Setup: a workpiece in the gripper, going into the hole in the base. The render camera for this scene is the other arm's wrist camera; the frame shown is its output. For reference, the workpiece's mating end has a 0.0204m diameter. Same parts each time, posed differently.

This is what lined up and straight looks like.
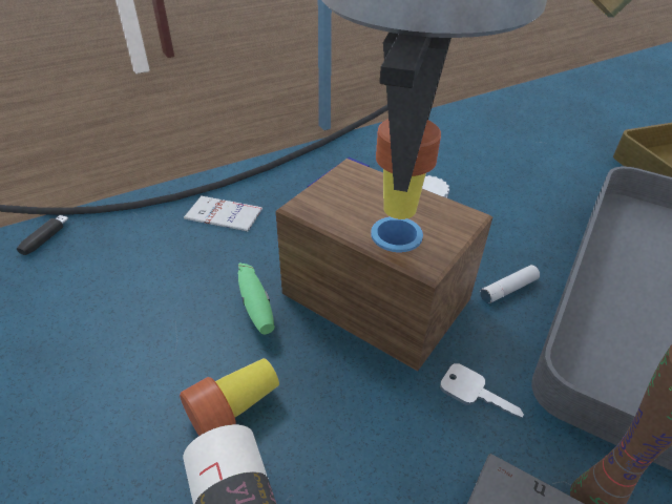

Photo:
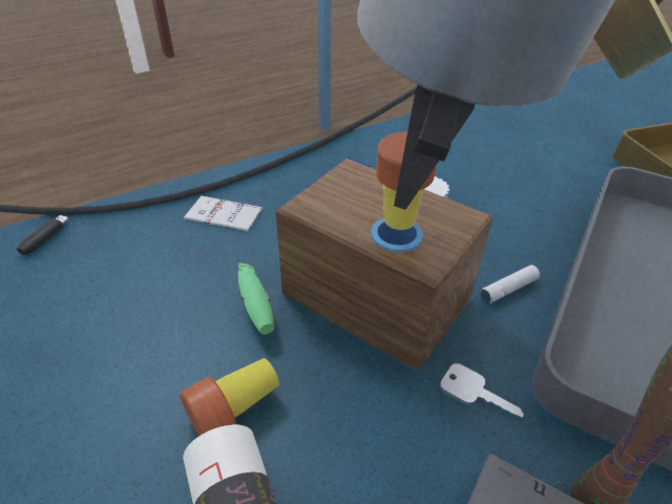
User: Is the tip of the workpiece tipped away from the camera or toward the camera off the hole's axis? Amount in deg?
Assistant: away, 3 degrees

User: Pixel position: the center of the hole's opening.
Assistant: (397, 232)

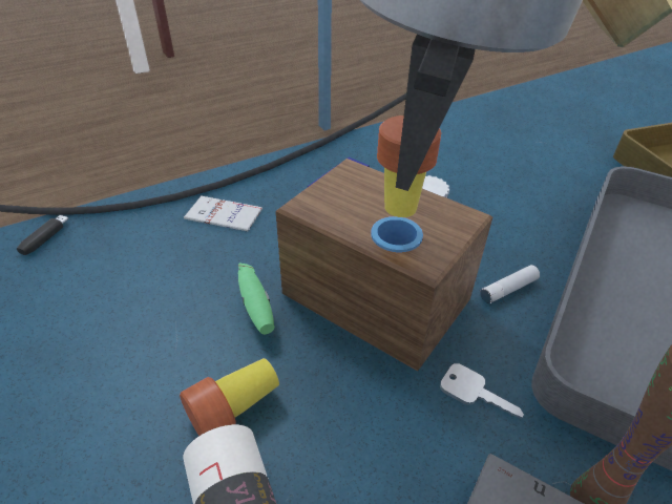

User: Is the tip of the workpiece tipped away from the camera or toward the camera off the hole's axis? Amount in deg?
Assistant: 0 degrees

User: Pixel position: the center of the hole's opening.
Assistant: (397, 232)

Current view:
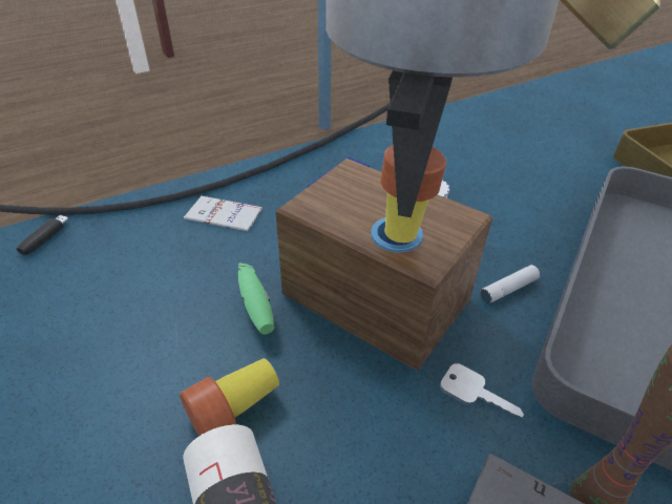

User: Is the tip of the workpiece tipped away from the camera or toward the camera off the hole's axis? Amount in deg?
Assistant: toward, 2 degrees

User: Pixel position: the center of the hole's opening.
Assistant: (397, 232)

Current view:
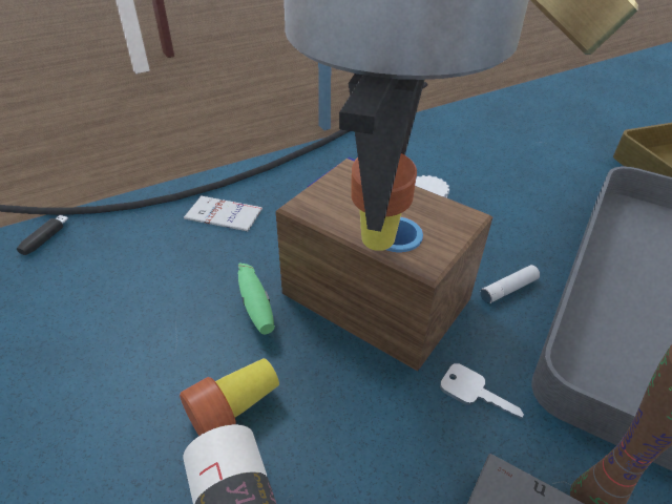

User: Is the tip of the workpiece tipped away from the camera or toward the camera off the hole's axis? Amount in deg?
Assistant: away, 8 degrees

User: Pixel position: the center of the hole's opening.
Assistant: (397, 232)

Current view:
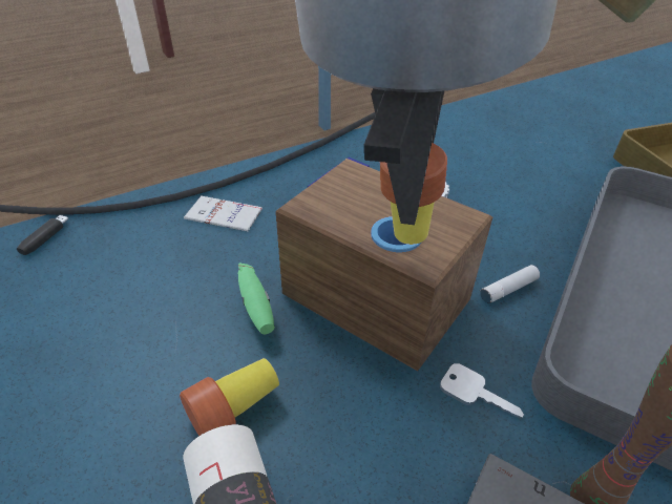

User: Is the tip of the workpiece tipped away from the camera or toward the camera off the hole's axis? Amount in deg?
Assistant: away, 7 degrees

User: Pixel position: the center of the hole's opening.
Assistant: (397, 232)

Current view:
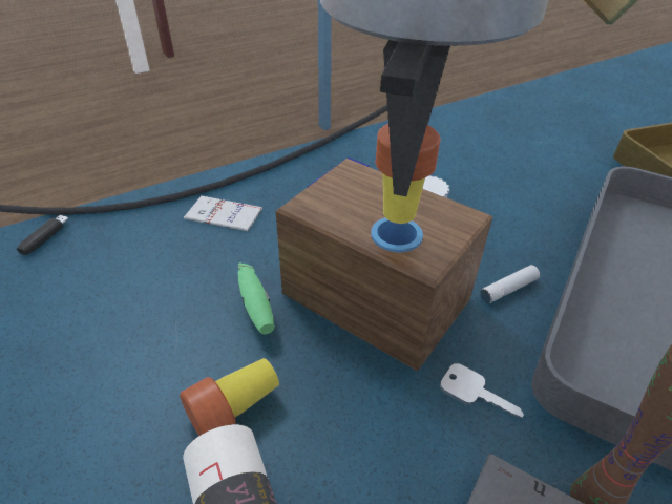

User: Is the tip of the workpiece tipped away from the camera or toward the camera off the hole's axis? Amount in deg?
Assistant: 0 degrees

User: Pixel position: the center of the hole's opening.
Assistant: (397, 232)

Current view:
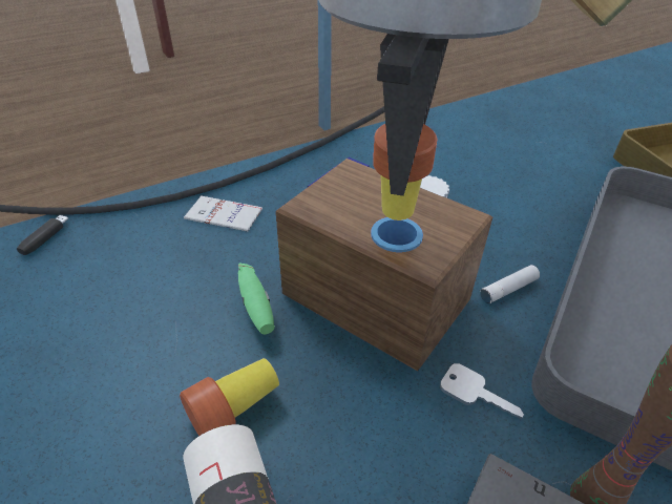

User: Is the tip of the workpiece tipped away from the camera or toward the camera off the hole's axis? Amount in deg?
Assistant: away, 5 degrees

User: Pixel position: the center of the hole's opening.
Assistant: (397, 232)
